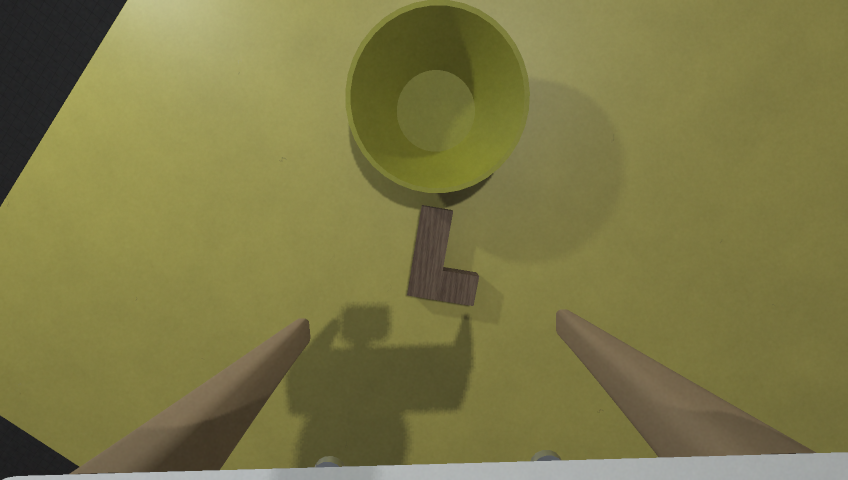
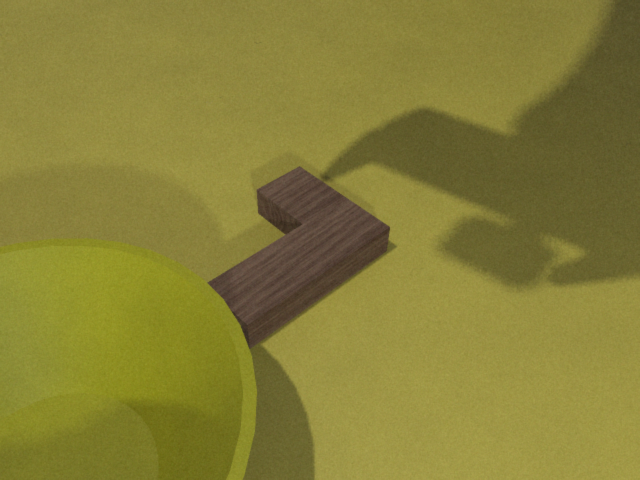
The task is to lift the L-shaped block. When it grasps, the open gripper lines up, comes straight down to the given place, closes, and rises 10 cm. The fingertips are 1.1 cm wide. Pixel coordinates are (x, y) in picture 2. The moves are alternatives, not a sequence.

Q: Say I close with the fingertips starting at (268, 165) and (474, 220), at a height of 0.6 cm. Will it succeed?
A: No.

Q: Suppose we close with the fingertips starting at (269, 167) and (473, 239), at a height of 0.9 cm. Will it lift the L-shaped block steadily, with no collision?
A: No.

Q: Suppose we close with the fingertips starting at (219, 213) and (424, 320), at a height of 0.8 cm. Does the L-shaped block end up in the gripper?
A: Yes

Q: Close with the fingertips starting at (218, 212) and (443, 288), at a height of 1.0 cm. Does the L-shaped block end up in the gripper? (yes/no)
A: yes

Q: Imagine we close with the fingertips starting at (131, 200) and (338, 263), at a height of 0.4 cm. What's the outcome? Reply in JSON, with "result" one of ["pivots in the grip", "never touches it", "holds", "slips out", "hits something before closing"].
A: {"result": "hits something before closing"}

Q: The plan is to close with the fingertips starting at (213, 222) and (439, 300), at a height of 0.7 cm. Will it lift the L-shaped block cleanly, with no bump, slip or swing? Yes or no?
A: Yes
